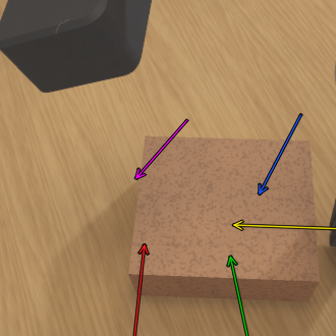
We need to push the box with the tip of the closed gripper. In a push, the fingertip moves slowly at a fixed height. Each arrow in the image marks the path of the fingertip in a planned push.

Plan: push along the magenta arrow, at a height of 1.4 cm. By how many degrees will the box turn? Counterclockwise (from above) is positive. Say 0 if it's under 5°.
22
